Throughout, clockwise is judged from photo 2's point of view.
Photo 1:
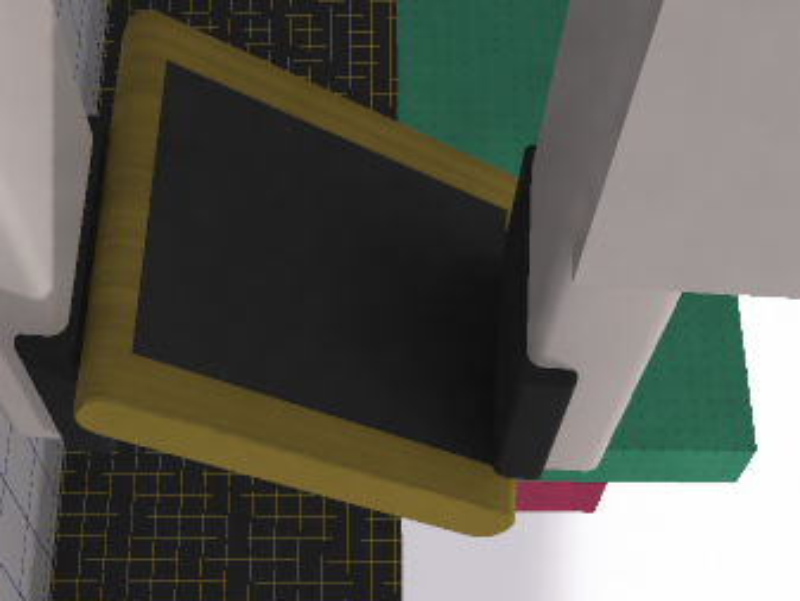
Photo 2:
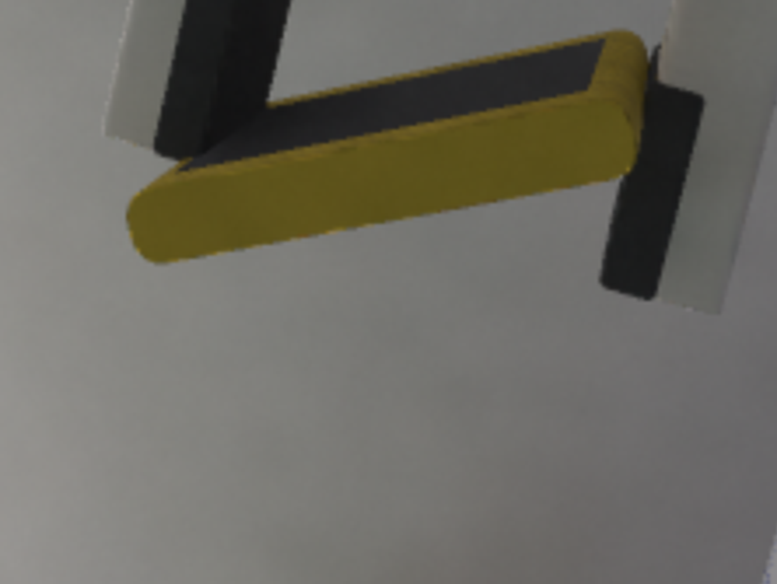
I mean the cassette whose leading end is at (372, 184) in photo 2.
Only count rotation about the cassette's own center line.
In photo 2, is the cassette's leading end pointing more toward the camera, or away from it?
toward

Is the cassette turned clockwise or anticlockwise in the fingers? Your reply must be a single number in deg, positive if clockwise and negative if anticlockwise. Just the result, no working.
-27.0
